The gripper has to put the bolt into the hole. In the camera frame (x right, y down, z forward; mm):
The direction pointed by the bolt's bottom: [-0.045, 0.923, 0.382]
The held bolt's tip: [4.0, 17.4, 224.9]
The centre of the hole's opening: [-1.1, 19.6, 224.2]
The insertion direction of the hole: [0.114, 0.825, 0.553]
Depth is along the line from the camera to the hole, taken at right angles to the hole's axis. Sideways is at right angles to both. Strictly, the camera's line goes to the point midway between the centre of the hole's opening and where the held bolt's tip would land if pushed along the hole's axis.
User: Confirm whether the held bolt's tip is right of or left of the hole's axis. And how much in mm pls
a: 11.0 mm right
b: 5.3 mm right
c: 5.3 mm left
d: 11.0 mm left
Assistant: b
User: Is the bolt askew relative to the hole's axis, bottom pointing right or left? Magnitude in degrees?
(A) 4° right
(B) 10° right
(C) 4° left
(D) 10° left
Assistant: D
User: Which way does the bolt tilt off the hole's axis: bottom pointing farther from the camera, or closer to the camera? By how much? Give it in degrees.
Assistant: closer, 11°
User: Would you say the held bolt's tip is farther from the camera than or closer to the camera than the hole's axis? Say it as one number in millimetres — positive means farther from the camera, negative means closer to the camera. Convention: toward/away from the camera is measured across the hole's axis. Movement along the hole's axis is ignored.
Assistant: 1.3
